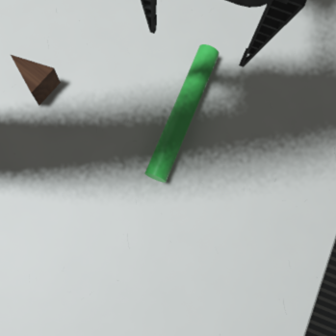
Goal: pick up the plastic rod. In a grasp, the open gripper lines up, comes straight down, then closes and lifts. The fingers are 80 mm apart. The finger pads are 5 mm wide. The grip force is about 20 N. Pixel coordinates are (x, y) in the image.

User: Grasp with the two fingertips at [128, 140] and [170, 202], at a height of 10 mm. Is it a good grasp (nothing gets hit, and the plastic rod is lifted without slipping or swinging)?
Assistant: No
